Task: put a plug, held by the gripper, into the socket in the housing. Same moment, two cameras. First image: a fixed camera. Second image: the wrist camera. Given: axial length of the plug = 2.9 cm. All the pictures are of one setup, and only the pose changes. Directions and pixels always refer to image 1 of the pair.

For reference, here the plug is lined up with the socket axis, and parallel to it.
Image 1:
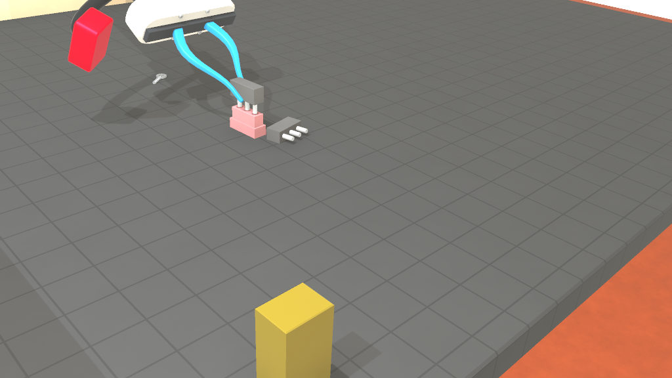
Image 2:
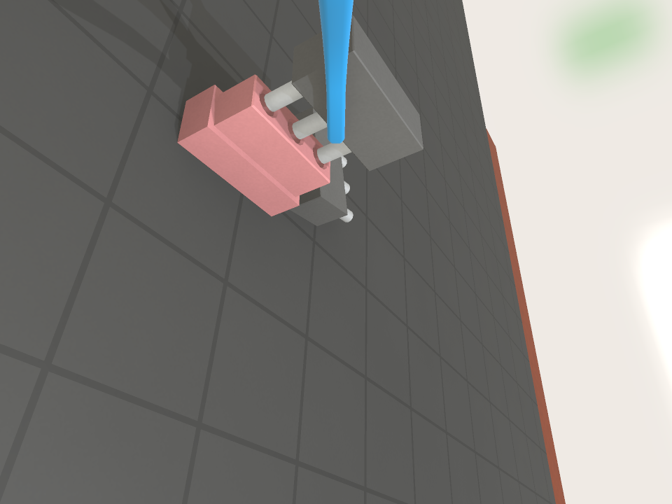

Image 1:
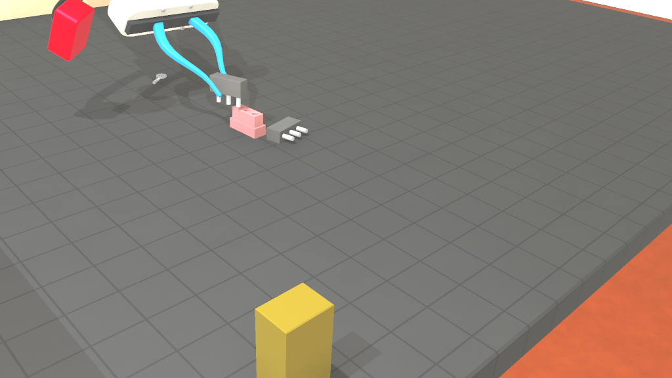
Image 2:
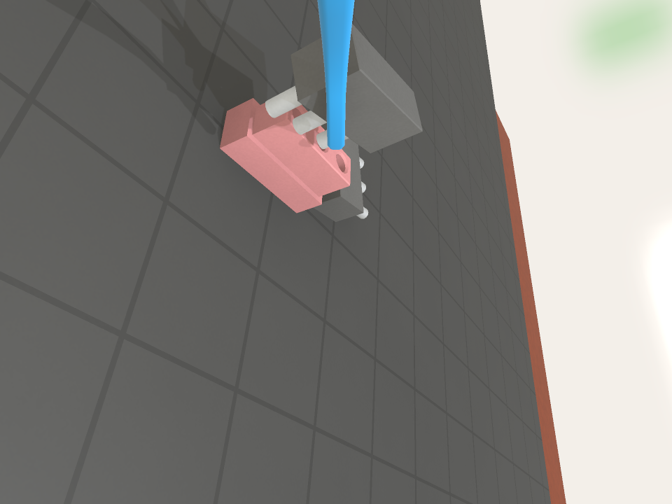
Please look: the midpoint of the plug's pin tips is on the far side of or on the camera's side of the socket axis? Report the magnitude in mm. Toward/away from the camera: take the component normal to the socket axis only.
Far side, 7.0 mm

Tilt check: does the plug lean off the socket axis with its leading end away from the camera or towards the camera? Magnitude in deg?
Towards, 2 degrees

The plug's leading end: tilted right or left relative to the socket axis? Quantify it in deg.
Left, 2 degrees
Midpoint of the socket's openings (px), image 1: [247, 109]

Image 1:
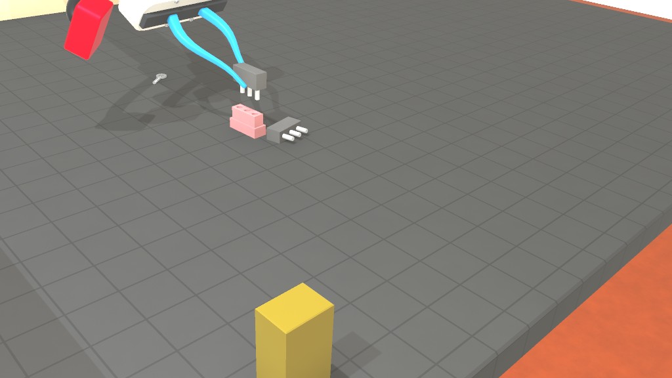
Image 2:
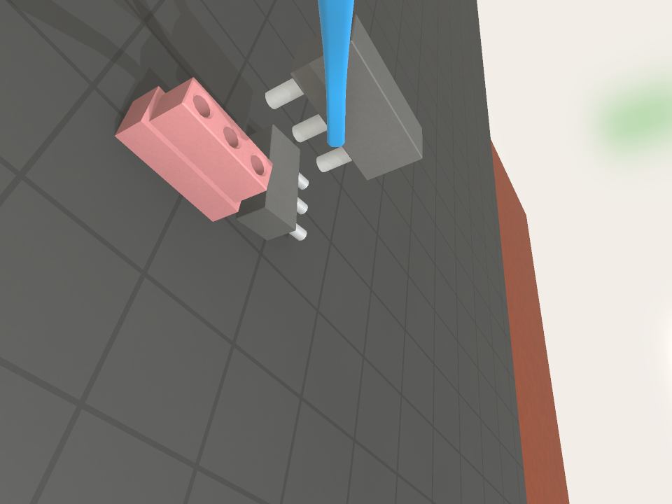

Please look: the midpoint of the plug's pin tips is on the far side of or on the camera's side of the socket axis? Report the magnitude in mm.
Camera's side, 6.5 mm

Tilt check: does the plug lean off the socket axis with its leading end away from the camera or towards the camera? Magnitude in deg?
Towards, 1 degree

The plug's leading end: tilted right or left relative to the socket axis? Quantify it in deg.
Left, 1 degree
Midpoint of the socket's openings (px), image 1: [247, 109]

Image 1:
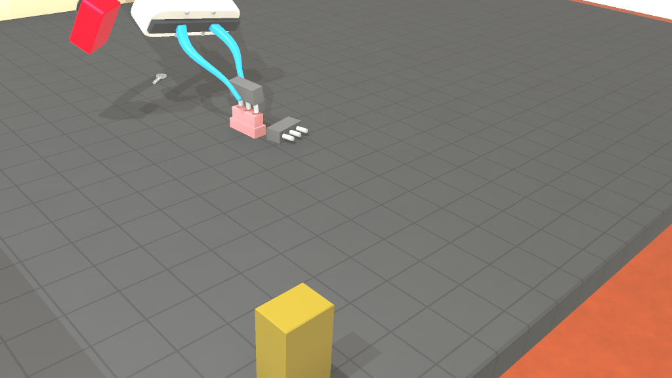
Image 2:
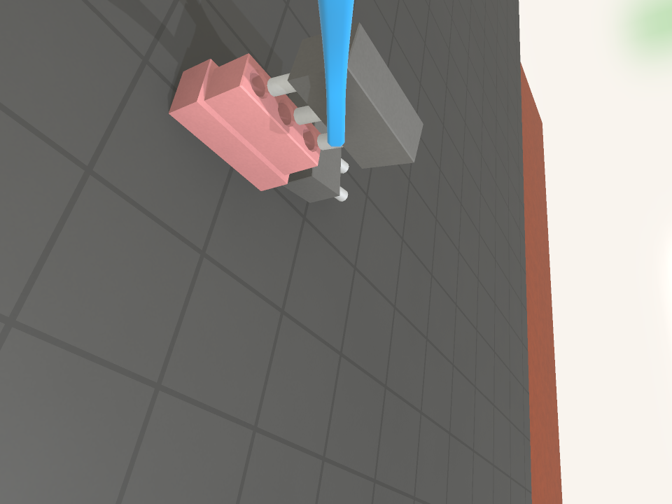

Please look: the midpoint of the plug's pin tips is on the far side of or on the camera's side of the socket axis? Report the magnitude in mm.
Camera's side, 1.9 mm

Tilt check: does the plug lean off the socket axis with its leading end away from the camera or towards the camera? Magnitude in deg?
Away, 6 degrees

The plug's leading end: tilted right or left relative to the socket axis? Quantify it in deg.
Right, 6 degrees
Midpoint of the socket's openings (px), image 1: [247, 109]
